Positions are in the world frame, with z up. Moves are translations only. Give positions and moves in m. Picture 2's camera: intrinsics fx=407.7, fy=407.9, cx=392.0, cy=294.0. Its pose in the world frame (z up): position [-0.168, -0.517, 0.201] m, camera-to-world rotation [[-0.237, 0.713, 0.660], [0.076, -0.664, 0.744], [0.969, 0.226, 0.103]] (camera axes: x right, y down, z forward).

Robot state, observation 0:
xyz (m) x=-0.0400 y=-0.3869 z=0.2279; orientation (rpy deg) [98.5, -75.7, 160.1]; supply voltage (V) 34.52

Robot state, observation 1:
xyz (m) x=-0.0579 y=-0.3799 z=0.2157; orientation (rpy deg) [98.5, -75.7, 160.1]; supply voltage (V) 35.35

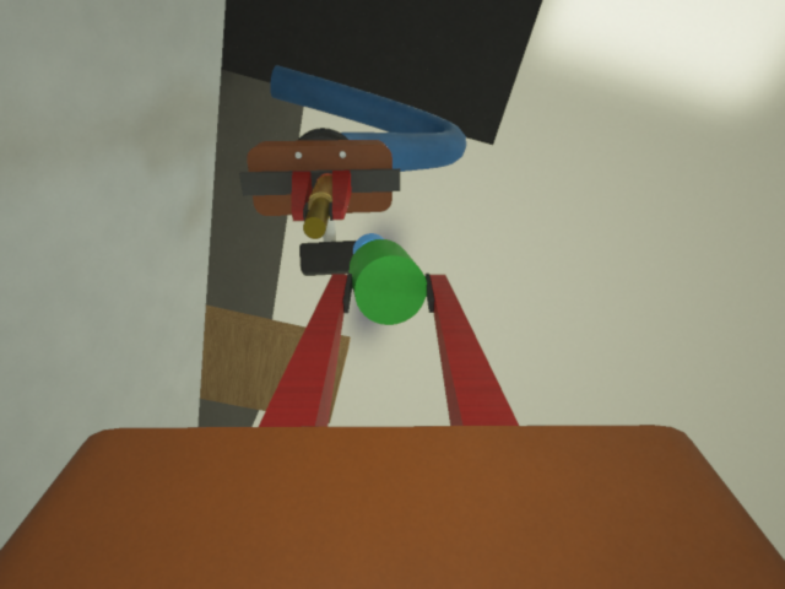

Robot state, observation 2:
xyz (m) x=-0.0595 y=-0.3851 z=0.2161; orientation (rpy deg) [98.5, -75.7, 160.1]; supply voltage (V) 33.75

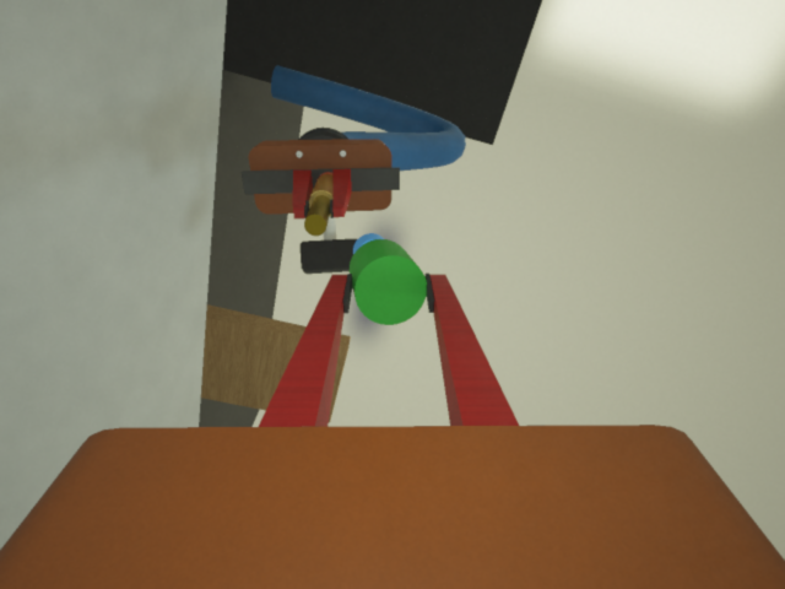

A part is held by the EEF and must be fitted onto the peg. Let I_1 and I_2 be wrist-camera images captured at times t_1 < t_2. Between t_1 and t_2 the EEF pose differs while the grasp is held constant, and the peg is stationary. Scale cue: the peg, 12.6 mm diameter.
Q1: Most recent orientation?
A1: [98.5, -75.7, 160.1]
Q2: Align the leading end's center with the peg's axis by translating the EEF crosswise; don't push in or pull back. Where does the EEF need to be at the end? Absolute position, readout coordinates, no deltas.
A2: x=-0.0642 y=-0.3863 z=0.1836
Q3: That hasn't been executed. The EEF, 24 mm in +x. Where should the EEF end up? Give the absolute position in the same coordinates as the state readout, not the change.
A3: x=-0.0355 y=-0.3851 z=0.2161
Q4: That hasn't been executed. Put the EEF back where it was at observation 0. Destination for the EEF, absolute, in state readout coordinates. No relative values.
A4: x=-0.0400 y=-0.3869 z=0.2279
